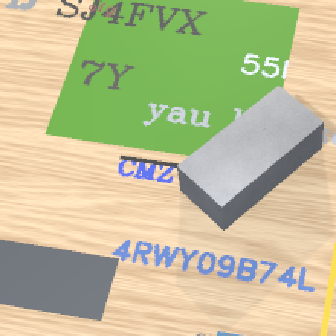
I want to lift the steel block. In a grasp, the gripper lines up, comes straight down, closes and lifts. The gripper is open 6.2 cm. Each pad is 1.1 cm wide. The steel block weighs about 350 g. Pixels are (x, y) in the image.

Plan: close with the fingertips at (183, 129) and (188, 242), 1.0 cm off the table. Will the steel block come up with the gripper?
No
